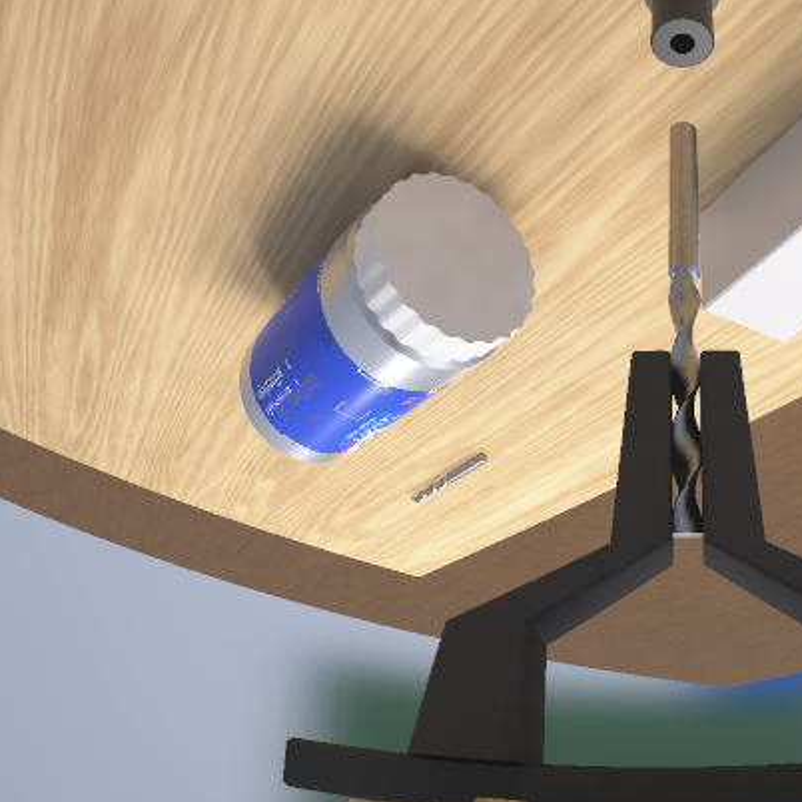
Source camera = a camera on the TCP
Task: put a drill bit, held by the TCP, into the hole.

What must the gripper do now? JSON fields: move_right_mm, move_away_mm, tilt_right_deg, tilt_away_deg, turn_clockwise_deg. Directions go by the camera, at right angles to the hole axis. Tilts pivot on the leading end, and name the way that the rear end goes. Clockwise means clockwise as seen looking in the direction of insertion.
{"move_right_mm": 0.0, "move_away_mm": -0.1, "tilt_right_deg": 0, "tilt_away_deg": 0, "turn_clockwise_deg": 0}
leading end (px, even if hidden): (683, 129)
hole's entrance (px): (682, 43)
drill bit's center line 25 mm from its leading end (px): (684, 236)
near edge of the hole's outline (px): (682, 33)
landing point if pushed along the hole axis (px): (682, 44)
